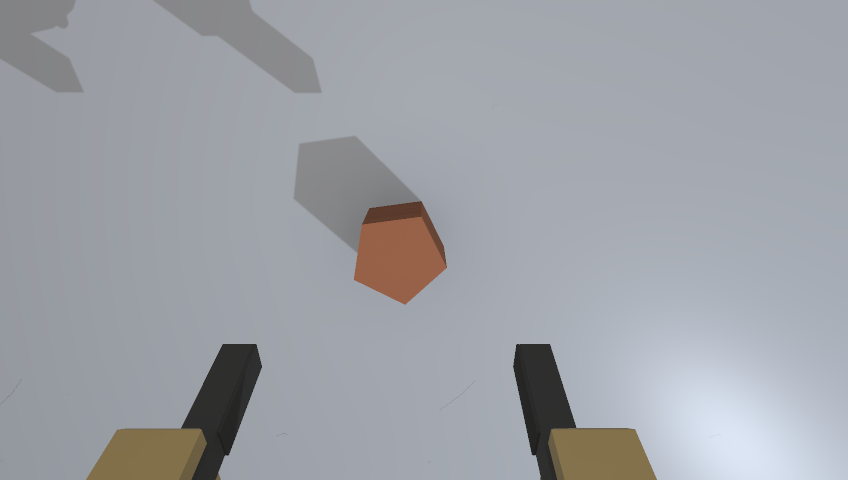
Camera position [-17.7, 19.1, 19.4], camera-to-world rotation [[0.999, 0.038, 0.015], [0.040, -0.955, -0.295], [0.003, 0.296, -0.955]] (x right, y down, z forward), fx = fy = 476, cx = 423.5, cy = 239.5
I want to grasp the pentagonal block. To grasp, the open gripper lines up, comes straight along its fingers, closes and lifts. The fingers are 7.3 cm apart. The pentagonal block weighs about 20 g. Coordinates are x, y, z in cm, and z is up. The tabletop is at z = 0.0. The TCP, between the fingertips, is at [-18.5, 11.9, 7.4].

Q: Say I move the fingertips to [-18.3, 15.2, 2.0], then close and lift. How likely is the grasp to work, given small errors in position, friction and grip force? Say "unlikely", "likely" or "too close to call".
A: unlikely
